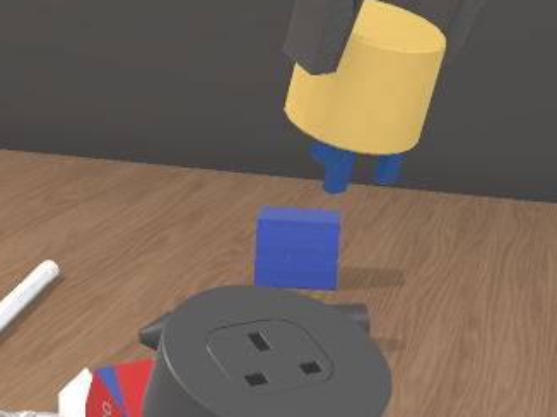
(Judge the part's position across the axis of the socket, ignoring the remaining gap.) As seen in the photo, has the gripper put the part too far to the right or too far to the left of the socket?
It has put it too far to the right.
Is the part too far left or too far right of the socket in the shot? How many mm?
Right, 1.6 mm
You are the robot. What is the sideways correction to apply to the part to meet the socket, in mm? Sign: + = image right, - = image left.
-1.6 mm
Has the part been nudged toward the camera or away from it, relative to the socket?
Toward it
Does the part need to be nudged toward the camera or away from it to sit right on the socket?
Away from it
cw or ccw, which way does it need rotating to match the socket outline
cw
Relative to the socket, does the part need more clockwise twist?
Yes.
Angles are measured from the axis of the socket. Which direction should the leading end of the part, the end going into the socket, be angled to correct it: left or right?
left
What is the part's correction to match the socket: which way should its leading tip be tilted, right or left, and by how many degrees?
Left, 4 degrees
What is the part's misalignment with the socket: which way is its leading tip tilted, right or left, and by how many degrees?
Right, 4 degrees
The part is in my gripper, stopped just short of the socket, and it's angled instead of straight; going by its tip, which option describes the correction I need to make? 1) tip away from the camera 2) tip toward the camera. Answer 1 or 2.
1
